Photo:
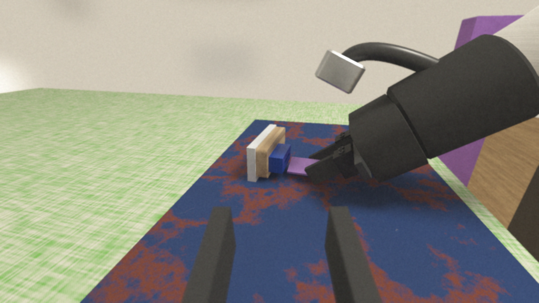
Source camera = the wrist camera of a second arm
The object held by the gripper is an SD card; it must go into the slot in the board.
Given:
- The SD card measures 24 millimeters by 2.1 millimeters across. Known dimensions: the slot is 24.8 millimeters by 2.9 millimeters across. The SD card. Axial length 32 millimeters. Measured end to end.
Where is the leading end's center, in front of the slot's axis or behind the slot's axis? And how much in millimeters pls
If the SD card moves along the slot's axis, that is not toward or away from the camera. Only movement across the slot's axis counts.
Unclear from this view: probably between 13.0 mm in front and 10.0 mm behind. A closer look or another angle would help.
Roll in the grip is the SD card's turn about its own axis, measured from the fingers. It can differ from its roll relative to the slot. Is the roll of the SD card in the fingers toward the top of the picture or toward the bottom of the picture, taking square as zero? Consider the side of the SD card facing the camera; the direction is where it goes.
Down
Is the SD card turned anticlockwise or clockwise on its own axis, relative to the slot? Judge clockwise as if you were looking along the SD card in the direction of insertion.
Anticlockwise
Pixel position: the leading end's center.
(289, 164)
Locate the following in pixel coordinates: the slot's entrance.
(286, 158)
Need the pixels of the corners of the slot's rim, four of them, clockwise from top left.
(289, 152), (289, 154), (284, 164), (284, 162)
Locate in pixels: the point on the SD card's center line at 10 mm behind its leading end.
(299, 165)
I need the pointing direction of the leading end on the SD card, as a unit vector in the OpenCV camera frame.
[-0.96, -0.11, 0.25]
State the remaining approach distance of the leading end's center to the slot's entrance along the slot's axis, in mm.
2.7 mm
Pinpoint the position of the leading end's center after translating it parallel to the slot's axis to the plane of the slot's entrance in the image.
(286, 164)
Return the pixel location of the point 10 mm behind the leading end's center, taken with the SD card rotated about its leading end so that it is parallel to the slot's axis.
(299, 165)
